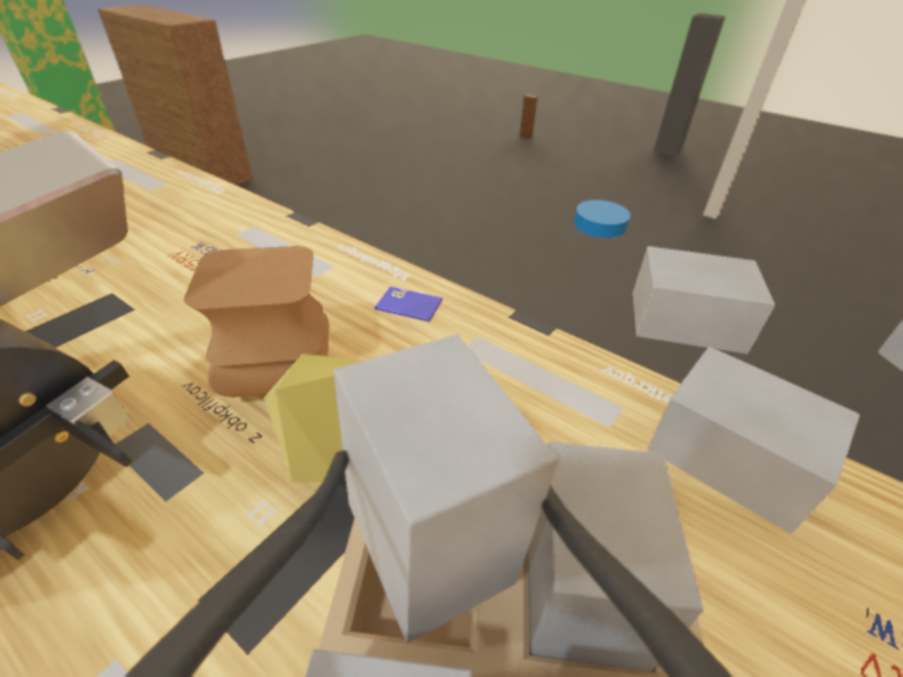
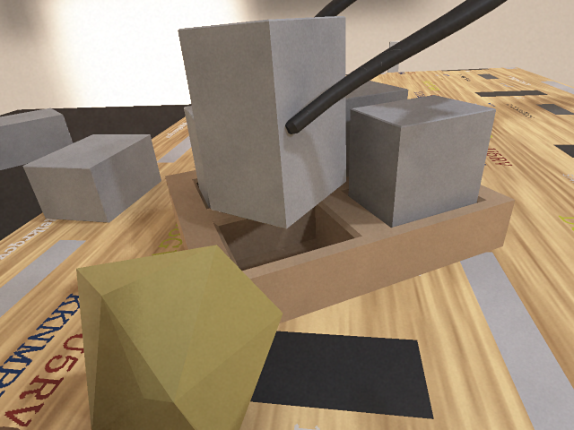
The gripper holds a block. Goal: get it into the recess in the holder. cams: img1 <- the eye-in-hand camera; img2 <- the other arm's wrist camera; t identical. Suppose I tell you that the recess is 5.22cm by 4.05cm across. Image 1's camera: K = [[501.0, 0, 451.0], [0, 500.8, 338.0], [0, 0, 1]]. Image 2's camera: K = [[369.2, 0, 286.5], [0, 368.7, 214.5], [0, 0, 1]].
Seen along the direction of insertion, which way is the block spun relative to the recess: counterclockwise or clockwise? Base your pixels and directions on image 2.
It's spun counterclockwise.
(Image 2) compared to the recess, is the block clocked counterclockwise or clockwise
counterclockwise
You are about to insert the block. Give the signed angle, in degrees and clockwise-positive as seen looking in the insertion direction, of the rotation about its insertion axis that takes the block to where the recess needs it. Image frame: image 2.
+34°
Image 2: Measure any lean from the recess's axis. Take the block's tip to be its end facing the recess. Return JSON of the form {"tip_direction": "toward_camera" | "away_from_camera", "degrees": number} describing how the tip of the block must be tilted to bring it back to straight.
{"tip_direction": "away_from_camera", "degrees": 2}
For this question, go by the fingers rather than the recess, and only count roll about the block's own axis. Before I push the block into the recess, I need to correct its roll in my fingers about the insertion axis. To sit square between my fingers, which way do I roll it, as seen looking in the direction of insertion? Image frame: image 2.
Clockwise
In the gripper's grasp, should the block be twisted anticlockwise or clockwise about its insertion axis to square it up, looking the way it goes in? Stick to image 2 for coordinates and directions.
Clockwise
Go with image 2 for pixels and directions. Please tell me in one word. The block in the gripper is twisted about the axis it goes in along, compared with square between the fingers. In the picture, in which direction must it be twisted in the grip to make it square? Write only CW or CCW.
CW
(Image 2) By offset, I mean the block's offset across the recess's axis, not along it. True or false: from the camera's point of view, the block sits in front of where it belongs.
False
